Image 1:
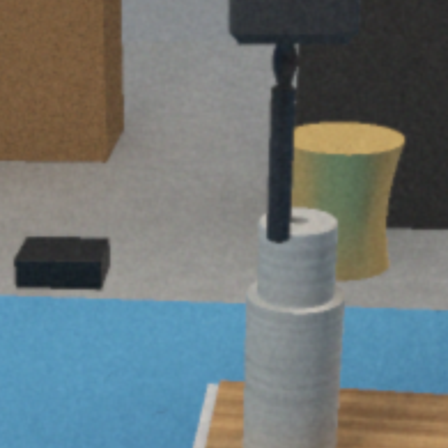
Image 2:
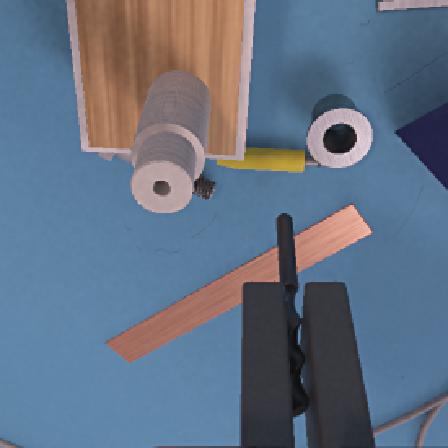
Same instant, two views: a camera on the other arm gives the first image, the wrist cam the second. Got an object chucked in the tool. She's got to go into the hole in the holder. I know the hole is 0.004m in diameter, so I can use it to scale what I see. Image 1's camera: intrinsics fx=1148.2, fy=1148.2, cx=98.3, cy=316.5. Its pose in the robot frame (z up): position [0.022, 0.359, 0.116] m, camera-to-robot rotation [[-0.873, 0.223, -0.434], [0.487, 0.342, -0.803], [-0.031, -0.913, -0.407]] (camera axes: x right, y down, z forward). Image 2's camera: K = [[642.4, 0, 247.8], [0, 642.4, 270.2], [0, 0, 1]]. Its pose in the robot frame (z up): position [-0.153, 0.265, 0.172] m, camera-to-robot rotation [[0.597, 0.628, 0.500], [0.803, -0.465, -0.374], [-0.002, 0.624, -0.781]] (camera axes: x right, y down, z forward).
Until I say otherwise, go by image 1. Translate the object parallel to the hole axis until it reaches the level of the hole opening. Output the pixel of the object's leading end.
[277, 276]
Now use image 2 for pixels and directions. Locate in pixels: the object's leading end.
[284, 219]
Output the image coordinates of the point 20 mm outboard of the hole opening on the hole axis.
[151, 240]
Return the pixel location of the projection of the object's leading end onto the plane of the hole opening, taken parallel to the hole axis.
[283, 204]
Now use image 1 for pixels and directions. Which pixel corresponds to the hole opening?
[298, 219]
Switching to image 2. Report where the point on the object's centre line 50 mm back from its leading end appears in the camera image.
[297, 391]
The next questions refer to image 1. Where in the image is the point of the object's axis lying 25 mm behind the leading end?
[283, 81]
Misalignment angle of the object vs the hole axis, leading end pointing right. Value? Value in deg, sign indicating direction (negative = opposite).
0
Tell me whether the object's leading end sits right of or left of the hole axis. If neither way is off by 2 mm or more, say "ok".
Left
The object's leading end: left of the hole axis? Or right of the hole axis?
Left
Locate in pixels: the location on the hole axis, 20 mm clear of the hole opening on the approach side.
[303, 110]
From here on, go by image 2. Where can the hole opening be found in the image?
[161, 188]
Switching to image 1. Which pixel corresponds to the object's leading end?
[278, 239]
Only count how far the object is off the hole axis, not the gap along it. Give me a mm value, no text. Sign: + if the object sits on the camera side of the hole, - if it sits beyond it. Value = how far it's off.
27.9
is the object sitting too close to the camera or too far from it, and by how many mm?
too close to the camera, 27.9 mm
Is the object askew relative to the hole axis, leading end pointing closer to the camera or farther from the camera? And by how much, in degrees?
0 degrees
